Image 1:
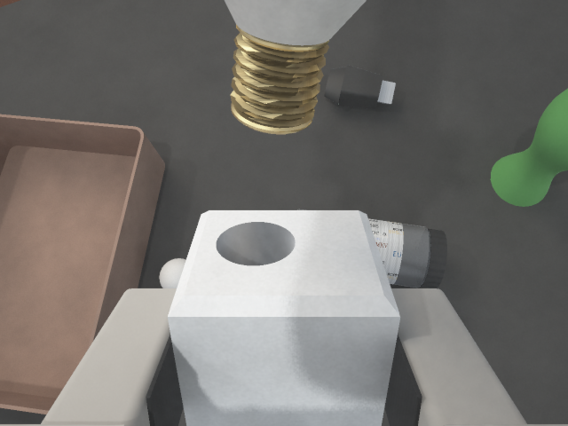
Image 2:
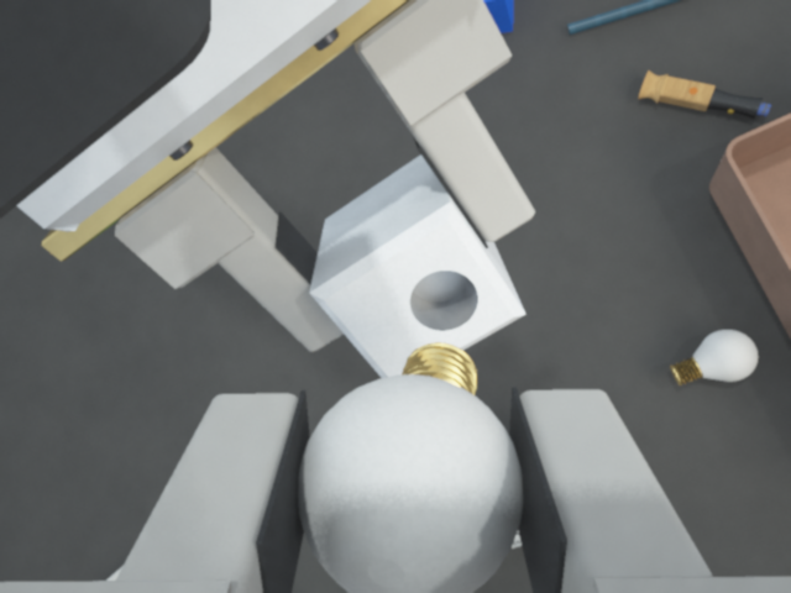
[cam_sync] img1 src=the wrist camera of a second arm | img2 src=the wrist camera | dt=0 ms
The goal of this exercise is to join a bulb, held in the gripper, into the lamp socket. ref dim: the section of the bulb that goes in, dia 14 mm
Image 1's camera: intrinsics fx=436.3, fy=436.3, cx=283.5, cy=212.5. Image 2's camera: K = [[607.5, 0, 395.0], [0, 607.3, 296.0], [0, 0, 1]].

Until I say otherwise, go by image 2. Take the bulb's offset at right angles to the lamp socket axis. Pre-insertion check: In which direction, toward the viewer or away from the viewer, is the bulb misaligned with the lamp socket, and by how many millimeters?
Away from the viewer, 1.2 mm
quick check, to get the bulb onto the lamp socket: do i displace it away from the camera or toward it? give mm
toward the camera, 1.2 mm
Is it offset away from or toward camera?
Away
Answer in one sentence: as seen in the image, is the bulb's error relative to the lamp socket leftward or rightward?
Its error is leftward.
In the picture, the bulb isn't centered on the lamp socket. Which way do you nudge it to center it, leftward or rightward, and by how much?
Rightward, 3.3 mm
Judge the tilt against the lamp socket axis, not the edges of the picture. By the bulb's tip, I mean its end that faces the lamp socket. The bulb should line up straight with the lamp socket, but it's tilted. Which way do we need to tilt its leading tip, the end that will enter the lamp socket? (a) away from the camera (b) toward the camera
b
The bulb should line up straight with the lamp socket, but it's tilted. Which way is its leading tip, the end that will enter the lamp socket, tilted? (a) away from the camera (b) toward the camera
a
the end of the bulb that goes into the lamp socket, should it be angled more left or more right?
left
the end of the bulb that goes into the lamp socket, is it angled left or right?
right
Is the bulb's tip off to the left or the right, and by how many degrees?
The right, 12°
